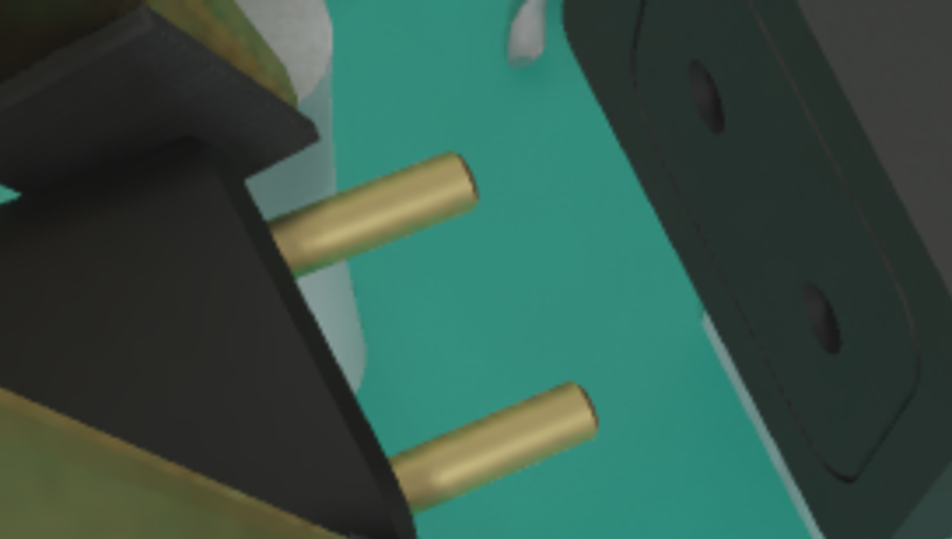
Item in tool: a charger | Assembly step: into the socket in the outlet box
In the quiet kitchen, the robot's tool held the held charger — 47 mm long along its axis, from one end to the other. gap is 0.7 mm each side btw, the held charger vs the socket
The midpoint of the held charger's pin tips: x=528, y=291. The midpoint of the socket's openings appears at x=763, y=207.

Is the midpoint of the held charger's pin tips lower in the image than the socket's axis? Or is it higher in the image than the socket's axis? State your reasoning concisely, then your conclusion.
Tip at x=528, y=291, socket at x=763, y=207
Gap along the axis ≈ 19.1 mm
Pushed straight in, it lands at x=759, y=199
Its miss has a component of 8.7 px toward the top of the picture
Scale that way ≈ 13.93 px/mm
Offset = 8.7 / 13.93 = 0.6 mm
Final answer: higher
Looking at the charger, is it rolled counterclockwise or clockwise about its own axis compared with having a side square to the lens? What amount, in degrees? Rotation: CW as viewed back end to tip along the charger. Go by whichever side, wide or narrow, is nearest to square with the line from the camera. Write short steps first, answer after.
Across its tip, its midline runs from x=455, y=152 to x=601, y=432
Square to the camera, that would run from x=461, y=134 to x=591, y=442
So it's rolled about 20° counterclockwise
Final answer: 20° counterclockwise
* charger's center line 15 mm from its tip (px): x=335, y=369
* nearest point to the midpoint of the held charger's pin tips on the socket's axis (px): x=532, y=299
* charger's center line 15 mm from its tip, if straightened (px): x=334, y=368
